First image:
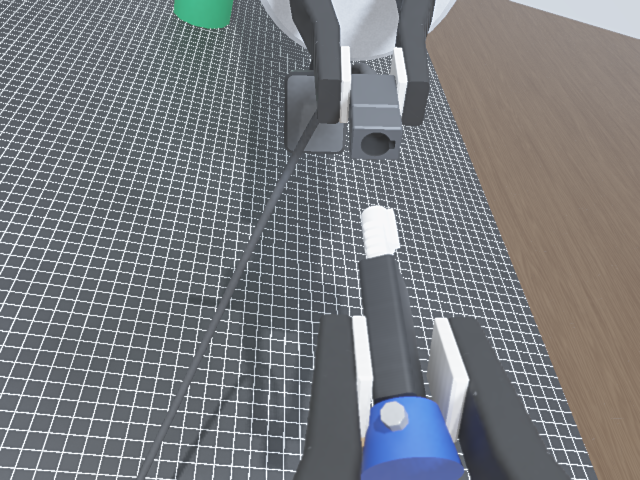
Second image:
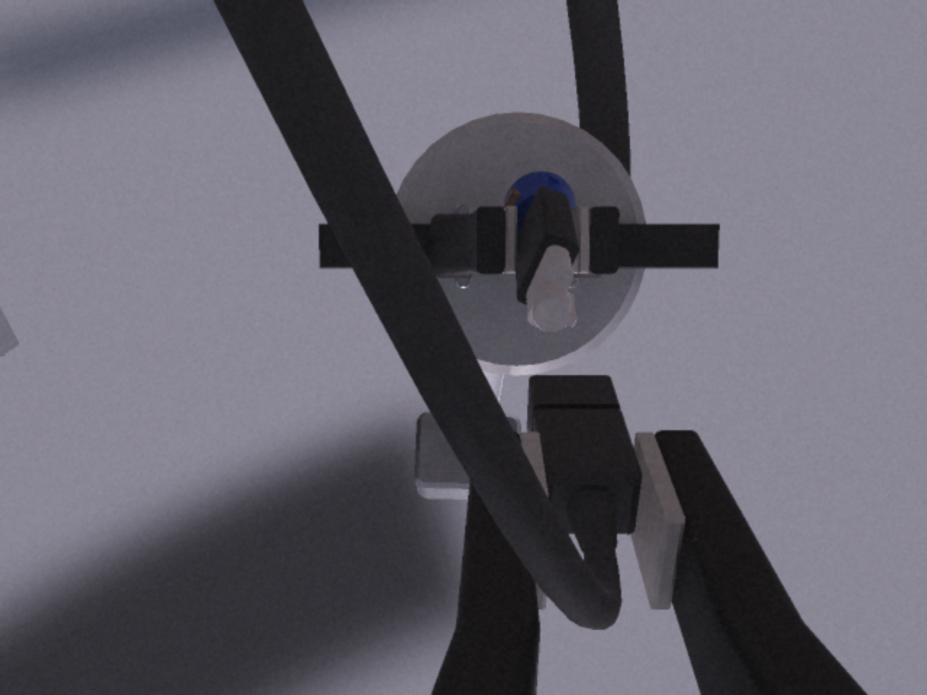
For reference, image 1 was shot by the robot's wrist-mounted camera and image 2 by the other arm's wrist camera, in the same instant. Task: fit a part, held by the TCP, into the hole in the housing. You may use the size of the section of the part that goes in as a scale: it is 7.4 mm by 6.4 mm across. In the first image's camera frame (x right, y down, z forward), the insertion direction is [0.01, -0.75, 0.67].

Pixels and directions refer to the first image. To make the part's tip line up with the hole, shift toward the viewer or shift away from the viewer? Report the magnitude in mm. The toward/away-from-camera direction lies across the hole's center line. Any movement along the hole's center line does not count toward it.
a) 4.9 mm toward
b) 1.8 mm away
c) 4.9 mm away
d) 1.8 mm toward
a
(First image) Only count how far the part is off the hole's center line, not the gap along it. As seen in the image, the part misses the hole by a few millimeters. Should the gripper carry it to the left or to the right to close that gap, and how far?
To the right, 1.5 mm
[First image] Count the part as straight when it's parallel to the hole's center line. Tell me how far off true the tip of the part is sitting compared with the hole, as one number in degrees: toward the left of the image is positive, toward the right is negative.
3°
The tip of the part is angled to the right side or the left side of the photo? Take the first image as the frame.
It is angled to the left side.
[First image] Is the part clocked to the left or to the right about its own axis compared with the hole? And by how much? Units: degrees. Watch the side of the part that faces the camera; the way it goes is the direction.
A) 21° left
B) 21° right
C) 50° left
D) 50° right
A
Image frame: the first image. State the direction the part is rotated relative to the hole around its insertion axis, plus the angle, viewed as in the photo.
counterclockwise, 21°
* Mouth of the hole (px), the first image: [375, 144]
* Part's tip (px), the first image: [374, 215]
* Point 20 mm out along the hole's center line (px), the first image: [380, 202]
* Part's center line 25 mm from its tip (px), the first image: [388, 308]
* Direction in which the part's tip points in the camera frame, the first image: [-0.04, -0.75, 0.66]
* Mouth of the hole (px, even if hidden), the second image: [567, 402]
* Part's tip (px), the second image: [552, 315]
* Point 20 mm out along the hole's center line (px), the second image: [554, 339]
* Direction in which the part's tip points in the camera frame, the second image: [-0.05, 0.48, -0.88]
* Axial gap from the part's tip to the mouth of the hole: 18.9 mm
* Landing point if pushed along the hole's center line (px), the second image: [565, 373]
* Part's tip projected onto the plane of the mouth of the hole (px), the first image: [370, 160]
